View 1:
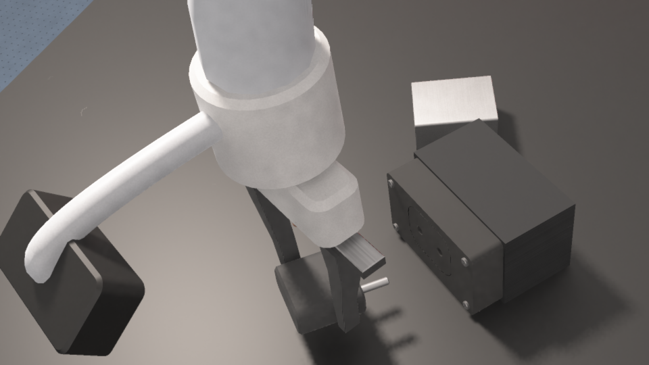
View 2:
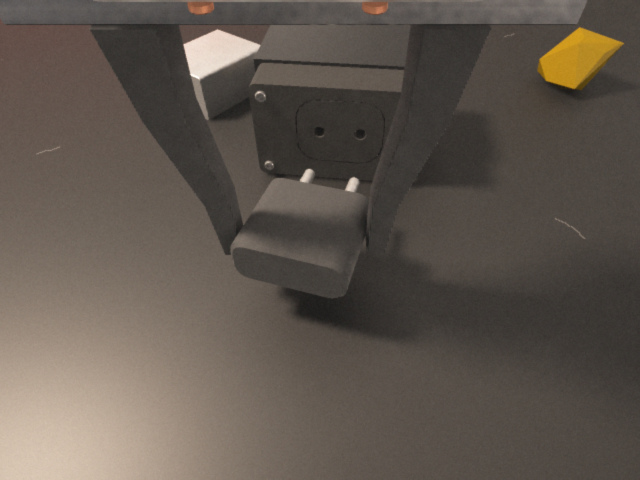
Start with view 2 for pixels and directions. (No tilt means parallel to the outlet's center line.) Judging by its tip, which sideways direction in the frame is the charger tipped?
Right
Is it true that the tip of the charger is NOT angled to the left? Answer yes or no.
yes
